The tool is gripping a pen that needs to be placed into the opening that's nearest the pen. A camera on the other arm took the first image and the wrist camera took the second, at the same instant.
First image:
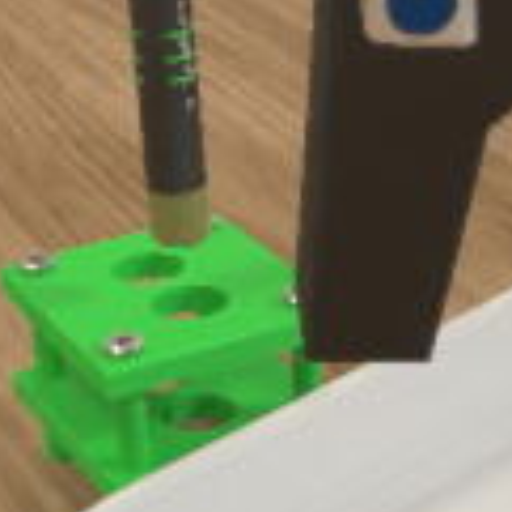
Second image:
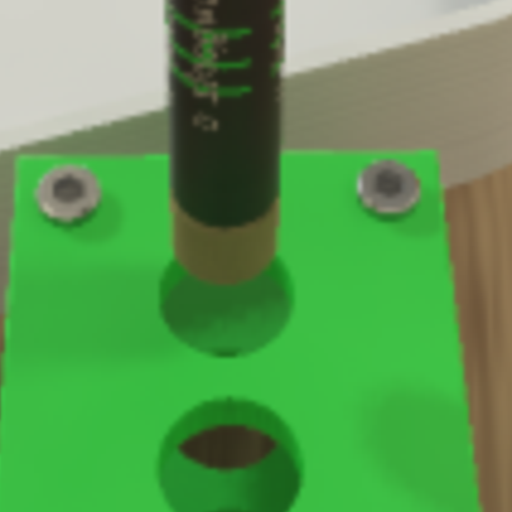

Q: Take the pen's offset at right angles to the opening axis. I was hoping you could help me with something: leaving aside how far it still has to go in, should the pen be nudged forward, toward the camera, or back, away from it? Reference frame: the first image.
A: forward

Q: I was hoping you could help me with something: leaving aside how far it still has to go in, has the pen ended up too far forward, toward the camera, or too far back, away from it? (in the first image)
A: back

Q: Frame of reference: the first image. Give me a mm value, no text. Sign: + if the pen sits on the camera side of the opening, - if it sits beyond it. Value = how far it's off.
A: -1.5
